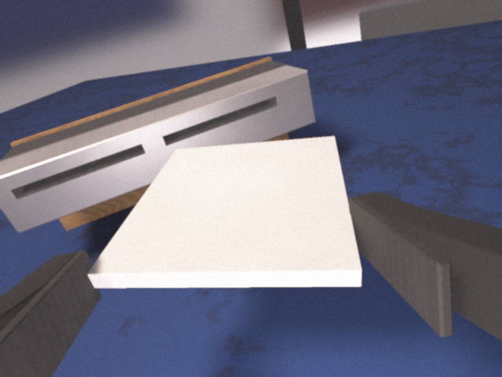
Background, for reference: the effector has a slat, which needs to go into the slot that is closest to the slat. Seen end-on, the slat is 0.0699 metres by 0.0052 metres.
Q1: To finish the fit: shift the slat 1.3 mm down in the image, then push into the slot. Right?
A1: No. Swing the slat's tail end 25 degrees right and 7 degrees up in the image, pivoting on its leading end. Turn it 6 degrees counterclockwise, as seen from its tail end. Then make that move, and slide it straight in.

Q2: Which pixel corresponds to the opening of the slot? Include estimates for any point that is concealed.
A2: [222, 120]

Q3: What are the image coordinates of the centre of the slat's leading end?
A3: [252, 148]

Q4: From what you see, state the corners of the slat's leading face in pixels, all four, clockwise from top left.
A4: [176, 149], [334, 136], [334, 147], [179, 159]

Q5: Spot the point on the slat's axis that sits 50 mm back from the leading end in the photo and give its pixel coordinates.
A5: [233, 216]

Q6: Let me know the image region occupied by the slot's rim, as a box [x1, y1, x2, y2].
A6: [162, 96, 277, 146]

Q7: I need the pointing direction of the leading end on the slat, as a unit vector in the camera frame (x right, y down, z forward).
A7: [0.12, -0.53, 0.84]

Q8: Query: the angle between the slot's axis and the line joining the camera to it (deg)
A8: 19 degrees

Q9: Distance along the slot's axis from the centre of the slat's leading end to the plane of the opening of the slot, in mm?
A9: 57.3 mm

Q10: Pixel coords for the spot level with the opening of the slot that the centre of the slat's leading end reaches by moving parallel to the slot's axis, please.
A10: [221, 118]
